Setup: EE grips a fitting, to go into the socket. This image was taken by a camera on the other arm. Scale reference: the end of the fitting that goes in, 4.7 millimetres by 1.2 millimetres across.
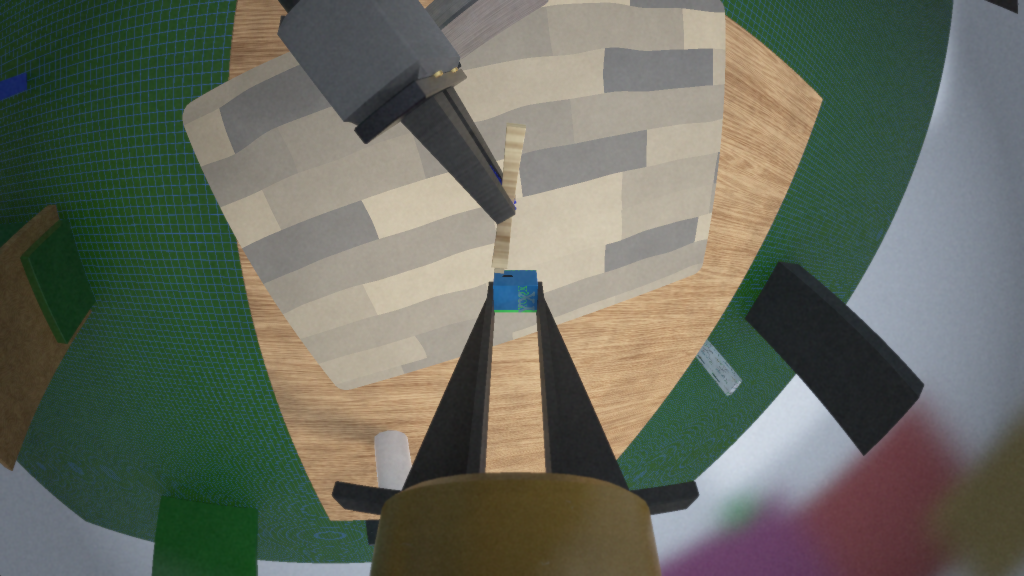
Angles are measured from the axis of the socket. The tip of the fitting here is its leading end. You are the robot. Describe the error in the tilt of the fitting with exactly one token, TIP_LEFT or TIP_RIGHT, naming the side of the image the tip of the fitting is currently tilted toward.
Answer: TIP_LEFT
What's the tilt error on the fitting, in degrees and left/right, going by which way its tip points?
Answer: 7° left
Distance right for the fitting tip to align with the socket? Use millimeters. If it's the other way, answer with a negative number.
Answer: 4.1
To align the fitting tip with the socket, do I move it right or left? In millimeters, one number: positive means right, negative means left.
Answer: 4.1
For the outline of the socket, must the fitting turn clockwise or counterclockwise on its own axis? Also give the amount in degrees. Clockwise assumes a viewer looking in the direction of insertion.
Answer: Can't tell exactly from this view: probably between 25° clockwise and 16° counterclockwise. A closer look or another angle would help.
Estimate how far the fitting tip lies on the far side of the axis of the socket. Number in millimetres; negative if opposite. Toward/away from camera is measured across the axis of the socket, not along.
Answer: -1.2
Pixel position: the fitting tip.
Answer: (498, 272)
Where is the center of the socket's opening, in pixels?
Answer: (507, 276)
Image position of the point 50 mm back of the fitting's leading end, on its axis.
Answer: (510, 170)
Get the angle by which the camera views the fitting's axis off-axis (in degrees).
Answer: 55°
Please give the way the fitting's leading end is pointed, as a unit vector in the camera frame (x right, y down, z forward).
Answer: [-0.12, 0.80, 0.59]
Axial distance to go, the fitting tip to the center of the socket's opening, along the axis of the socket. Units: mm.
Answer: 3.1 mm
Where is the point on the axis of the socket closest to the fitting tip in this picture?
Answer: (507, 270)
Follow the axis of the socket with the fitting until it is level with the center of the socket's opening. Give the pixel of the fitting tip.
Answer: (499, 277)
